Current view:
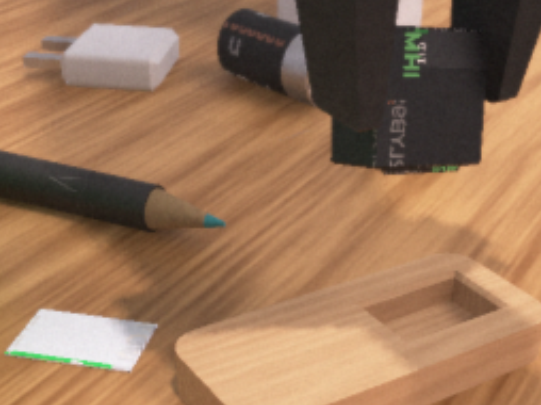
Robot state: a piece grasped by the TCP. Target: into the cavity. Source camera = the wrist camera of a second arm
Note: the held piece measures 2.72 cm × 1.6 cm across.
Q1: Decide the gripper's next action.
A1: Tilt the piece's top 3° to the right and 19° nearer to the camera, pivoting on its lower end. Shift the piece 9 mm to the right and 9 mm further from the camera. Then guide it straight in.
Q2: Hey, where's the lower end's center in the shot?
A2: [405, 164]
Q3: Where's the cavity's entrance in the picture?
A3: [432, 304]
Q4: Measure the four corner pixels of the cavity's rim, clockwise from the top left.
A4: [362, 303], [454, 273], [502, 304], [408, 338]
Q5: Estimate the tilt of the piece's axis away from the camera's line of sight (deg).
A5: 86°
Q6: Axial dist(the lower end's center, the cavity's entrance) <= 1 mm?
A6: no
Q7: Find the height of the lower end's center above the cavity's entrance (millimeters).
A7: 38 mm
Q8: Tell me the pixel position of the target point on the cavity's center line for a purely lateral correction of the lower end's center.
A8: [451, 151]
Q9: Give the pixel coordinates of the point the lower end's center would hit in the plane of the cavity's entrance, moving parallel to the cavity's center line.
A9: [390, 320]
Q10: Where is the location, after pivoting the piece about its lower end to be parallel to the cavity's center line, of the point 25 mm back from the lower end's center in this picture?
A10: [417, 42]
